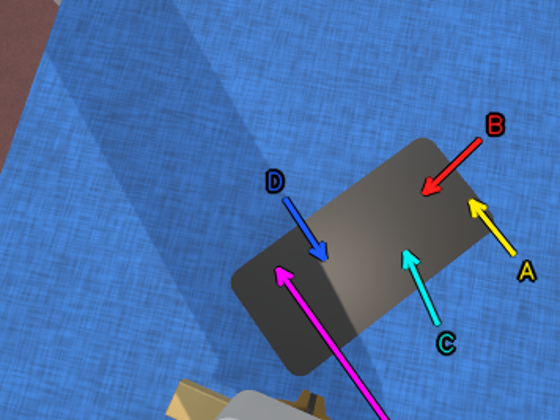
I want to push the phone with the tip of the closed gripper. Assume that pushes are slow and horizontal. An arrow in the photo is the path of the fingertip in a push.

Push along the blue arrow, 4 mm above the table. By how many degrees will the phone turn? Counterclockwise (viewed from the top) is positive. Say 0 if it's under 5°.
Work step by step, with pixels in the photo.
The push goes from (285, 199) to (323, 258).
In the photo, it goes mostly down.
The center of mass is at (363, 251).
The push's line passes left of the center of mass.
Pushing down, left of the center of mass, turns it counterclockwise.
Answer: 20
